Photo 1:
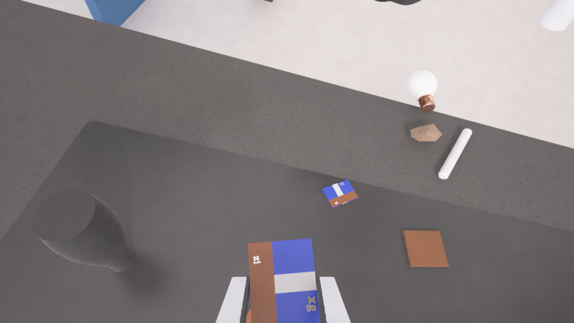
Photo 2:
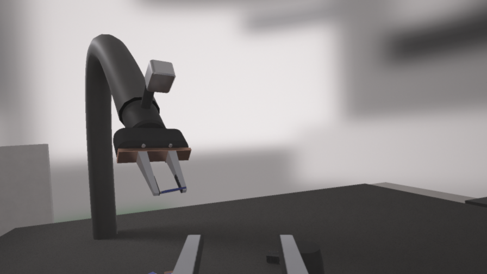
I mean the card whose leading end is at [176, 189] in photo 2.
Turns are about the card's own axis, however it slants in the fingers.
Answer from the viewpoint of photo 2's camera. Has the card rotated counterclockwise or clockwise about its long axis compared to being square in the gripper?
Counterclockwise
